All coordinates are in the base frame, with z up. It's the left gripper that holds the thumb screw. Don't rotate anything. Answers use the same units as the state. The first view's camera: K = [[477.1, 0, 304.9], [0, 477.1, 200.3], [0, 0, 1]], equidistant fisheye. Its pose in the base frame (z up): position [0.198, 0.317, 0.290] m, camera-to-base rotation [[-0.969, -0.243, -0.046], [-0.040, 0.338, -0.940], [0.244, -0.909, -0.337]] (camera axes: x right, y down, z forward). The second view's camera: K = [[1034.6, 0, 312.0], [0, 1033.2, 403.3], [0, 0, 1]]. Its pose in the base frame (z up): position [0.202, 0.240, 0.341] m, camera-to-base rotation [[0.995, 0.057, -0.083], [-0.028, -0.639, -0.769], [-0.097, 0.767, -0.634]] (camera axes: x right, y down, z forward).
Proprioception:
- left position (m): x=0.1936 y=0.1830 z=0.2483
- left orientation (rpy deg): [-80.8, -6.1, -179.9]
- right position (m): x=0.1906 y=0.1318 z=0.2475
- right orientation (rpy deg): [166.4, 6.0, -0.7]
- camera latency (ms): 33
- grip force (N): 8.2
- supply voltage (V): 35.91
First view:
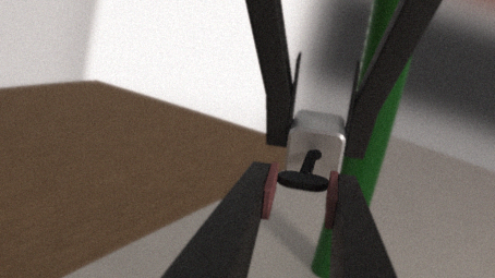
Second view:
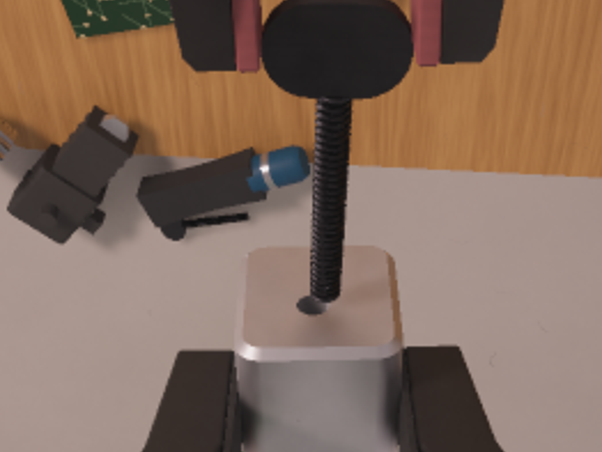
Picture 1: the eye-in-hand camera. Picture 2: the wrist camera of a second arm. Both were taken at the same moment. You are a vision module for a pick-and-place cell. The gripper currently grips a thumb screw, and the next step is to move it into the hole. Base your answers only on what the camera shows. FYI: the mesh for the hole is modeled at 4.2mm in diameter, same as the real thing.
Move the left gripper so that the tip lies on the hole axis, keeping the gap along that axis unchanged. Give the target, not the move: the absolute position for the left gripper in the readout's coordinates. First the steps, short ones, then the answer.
Now at x=0.1936 y=0.1830 z=0.2483
Move by x=-0.0016 y=-0.0001 z=-0.0004
x: 0.1936 - 0.0016 = 0.1920
y: 0.1830 - 0.0001 = 0.1829
z: 0.2483 - 0.0004 = 0.2479
Answer: x=0.1920 y=0.1829 z=0.2479

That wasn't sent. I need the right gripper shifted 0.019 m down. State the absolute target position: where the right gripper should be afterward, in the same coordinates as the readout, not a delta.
x=0.1906 y=0.1318 z=0.2285

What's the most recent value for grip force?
8.2 N
